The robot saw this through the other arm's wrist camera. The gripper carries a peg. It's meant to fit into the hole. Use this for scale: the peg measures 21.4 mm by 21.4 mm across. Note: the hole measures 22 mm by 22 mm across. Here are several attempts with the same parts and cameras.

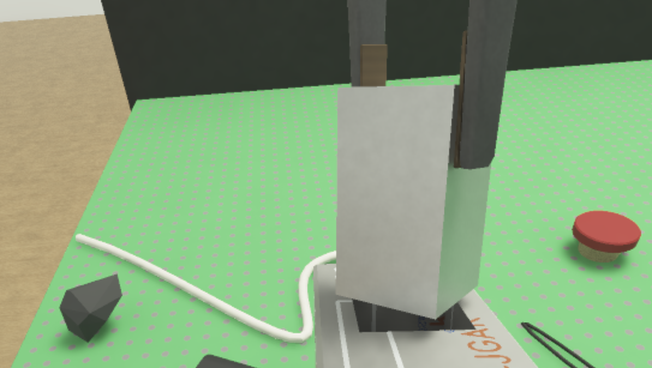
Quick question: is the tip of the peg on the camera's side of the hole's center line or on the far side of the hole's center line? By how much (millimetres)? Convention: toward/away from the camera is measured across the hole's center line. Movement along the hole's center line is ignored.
0.0 mm
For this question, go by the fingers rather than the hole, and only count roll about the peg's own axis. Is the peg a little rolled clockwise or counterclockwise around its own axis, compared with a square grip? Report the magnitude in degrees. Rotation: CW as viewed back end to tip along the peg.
counterclockwise, 23 degrees
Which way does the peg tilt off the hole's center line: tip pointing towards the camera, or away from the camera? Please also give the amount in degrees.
towards, 1 degree
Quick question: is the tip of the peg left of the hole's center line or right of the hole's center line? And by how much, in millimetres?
0.0 mm
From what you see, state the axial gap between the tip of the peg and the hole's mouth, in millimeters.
4.0 mm

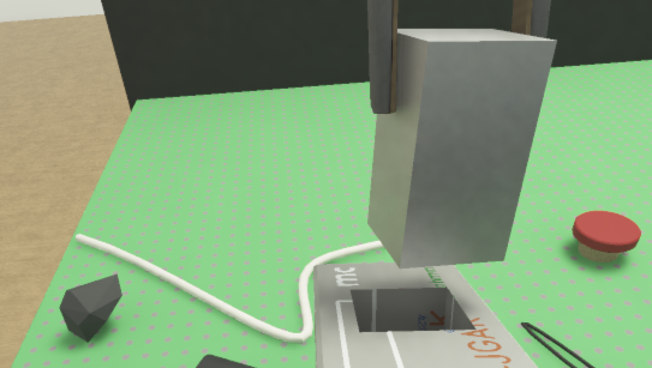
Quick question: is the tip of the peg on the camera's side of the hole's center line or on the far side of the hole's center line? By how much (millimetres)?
far side, 6.6 mm
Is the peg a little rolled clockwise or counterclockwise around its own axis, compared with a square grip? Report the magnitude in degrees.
counterclockwise, 7 degrees
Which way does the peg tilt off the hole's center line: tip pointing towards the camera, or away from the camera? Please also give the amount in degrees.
away, 9 degrees
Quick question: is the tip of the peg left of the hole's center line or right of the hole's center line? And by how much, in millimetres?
right, 4.1 mm
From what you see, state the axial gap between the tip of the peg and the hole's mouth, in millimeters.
12.7 mm
